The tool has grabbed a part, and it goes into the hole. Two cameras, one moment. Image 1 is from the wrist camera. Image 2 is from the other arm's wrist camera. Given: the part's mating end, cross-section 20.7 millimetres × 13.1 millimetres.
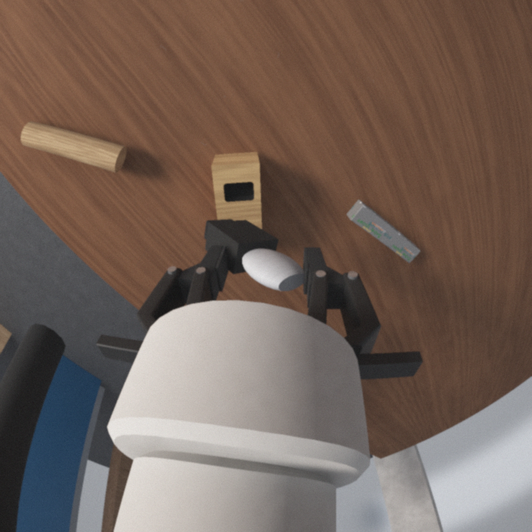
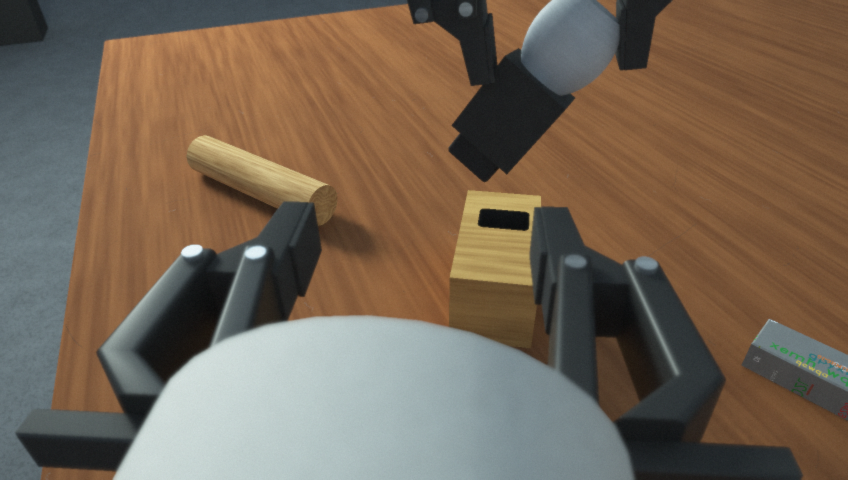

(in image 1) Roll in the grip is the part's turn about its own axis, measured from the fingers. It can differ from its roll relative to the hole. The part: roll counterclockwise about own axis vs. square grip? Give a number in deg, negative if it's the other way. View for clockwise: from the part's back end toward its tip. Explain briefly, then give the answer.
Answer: Across its tip, its midline runs from [216, 236] to [219, 219]
Square in the fingers, that would run from [218, 236] to [216, 220]
So it's rolled about 17° clockwise
Answer: -17
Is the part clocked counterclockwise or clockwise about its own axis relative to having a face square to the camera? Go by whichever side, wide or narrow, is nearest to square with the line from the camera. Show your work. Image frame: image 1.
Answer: Across its tip, its midline runs from [216, 236] to [219, 219]
Square to the camera, that would run from [212, 235] to [223, 220]
So it's rolled about 33° counterclockwise
Answer: Counterclockwise
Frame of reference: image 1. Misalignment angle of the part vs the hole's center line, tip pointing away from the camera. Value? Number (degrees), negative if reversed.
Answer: 6
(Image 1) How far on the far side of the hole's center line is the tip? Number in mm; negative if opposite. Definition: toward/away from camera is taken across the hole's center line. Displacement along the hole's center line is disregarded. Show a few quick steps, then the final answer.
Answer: Image 1: tip at [217, 228], hole at [238, 192]
Image 2: tip at [470, 161], hole at [503, 219]
Let g be the gap along the axis, d the offset away from image 1's camera, and s the offset to the right in image 1
s ≈ -13.0 mm
In image 1 it looks 24.7 mm out along the axis: 0.36 g + 0.93 d + 0.08 s = 24.7
In image 2 it looks 22.3 mm out along the axis: 0.83 g - 0.56 d - 0.1 s = 22.3
Solving: g = 34.9 mm, d = 14.2 mm
Answer: 14.2
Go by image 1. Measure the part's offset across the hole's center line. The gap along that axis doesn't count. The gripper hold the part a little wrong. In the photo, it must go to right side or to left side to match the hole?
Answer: Right side
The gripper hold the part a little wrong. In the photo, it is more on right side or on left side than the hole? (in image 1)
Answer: Left side
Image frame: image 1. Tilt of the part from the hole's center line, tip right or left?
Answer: Left
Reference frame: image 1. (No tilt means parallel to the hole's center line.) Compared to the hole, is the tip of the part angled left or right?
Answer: Left.
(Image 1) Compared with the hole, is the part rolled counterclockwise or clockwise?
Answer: Clockwise
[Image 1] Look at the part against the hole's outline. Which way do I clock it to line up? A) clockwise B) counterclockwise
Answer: B
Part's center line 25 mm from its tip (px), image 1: [237, 242]
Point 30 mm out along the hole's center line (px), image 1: [238, 207]
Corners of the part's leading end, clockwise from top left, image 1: [206, 220], [231, 219], [228, 235], [204, 237]
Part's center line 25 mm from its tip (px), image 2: [508, 116]
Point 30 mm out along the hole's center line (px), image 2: [508, 161]
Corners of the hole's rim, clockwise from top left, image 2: [480, 207], [529, 212], [529, 231], [477, 226]
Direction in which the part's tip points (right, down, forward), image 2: [-0.53, 0.62, 0.58]
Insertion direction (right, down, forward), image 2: [0.01, 0.80, 0.60]
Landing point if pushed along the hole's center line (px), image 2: [468, 231]
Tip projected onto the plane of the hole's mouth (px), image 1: [220, 207]
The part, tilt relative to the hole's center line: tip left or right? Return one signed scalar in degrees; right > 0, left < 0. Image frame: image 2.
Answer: -34
